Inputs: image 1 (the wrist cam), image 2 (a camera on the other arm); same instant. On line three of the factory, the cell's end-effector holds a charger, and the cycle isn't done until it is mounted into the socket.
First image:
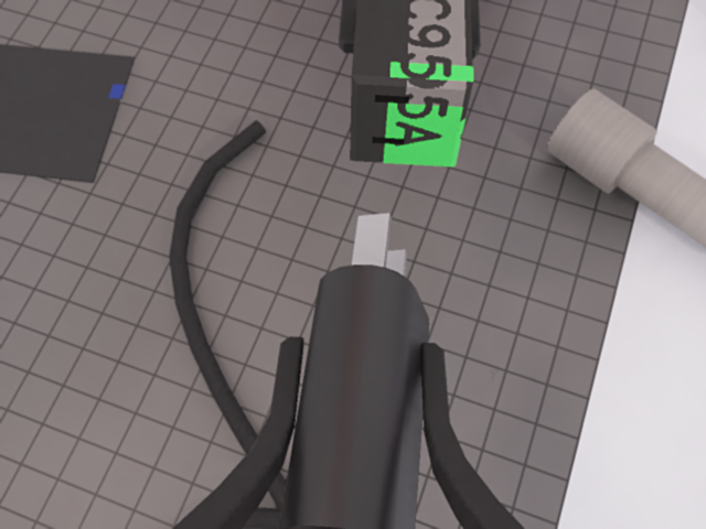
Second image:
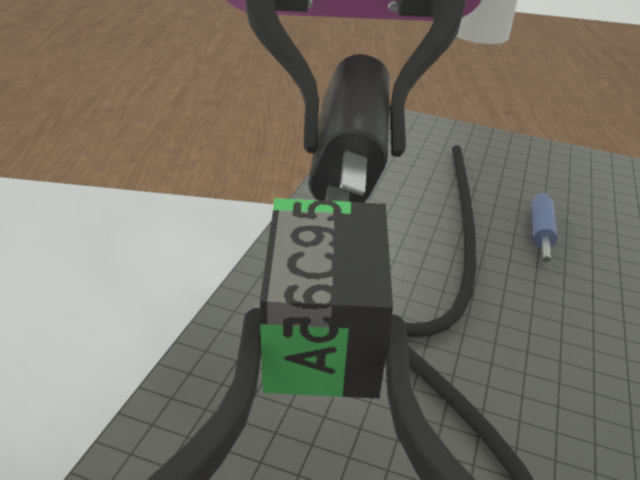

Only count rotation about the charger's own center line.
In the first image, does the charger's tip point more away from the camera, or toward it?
Away

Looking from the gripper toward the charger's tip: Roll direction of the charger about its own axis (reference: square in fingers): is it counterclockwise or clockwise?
Counterclockwise
